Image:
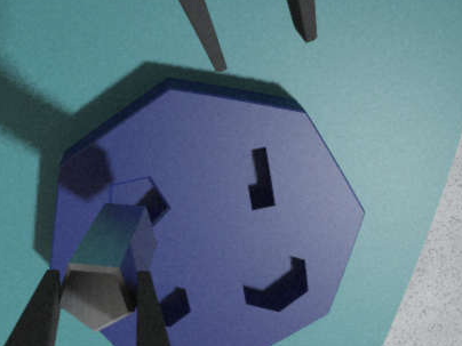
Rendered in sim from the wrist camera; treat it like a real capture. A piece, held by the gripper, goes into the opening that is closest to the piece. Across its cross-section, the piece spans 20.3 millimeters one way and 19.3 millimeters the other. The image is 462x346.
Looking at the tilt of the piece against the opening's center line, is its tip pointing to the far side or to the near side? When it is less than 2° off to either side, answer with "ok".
Far side
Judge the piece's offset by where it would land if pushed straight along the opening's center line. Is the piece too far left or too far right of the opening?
left
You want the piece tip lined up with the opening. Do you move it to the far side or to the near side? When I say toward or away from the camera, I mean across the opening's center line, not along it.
Far side
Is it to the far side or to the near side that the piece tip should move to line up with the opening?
Far side
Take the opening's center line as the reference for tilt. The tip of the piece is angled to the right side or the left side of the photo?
It is angled to the right side.
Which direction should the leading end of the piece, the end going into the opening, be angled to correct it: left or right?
left
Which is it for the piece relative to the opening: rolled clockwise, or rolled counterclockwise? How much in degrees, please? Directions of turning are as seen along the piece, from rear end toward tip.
15° clockwise
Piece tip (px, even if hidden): (125, 229)
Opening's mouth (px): (136, 205)
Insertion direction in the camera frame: [0.03, -0.51, 0.86]
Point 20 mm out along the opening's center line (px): (136, 233)
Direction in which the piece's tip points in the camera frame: [0.19, -0.43, 0.88]
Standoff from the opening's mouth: 22 mm
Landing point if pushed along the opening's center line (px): (127, 199)
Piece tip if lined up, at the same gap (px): (136, 236)
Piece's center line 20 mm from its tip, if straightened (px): (123, 262)
